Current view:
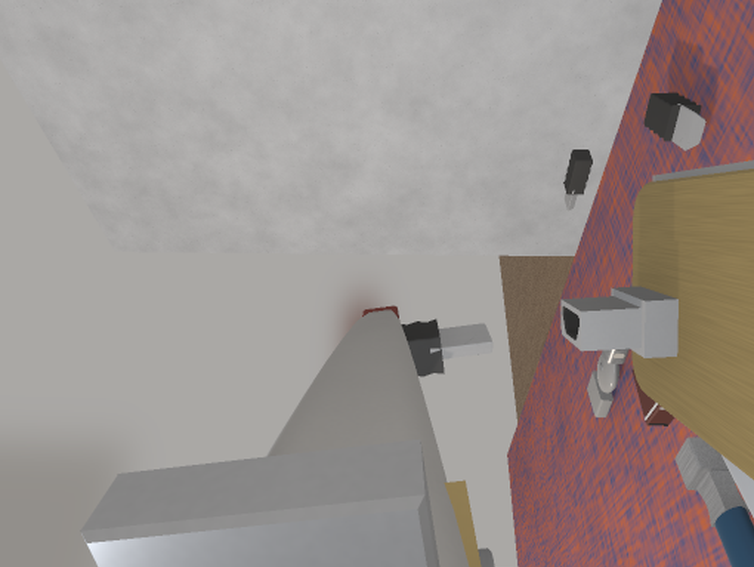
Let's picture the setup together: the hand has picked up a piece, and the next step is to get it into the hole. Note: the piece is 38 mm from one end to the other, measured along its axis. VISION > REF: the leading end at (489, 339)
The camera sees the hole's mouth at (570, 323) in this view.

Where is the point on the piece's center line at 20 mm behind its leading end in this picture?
(416, 348)
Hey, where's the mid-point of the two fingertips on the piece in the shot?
(386, 347)
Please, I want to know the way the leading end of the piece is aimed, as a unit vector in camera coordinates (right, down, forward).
[0.99, -0.13, -0.08]
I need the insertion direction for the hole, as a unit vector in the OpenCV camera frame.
[0.99, -0.06, -0.08]
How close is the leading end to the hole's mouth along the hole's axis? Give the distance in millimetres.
20.8 mm
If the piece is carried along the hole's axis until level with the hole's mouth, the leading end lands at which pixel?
(568, 335)
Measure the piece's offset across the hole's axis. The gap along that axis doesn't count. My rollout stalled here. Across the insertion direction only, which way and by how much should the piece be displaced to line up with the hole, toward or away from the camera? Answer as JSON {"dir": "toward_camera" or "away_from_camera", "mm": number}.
{"dir": "toward_camera", "mm": 3.5}
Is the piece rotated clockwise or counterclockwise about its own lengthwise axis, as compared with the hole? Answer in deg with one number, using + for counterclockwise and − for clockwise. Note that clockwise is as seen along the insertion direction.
-9
